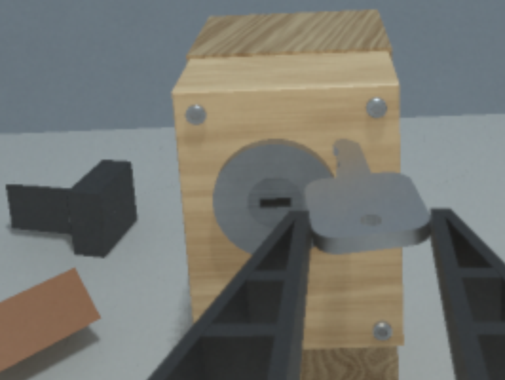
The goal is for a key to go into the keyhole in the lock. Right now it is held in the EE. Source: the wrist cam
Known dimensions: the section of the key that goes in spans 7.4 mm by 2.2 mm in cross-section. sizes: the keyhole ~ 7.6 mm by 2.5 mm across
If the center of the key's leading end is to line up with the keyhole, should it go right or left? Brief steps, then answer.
Leading end at x=341, y=143, keyhole at x=275, y=202
Gap along the axis ≈ 0.3 mm
Pushed straight in, it lands at x=341, y=142
Its miss has a component of 64.8 px right
Scale that way ≈ 4.24 px/mm
Offset = 64.8 / 4.24 = 15.3 mm
=> Left
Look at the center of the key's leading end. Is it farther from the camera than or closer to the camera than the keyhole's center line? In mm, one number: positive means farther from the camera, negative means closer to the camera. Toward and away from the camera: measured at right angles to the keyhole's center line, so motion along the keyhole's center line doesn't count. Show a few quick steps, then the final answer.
Leading end at x=341, y=143, keyhole at x=275, y=202
Gap along the axis ≈ 0.3 mm
Pushed straight in, it lands at x=341, y=142
Its miss has a component of 61.1 px closer to the camera
Scale that way ≈ 3.91 px/mm
Offset = 61.1 / 3.91 = 15.6 mm
=> -15.6
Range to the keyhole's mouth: 17.1 cm
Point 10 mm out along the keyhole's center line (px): x=272, y=226
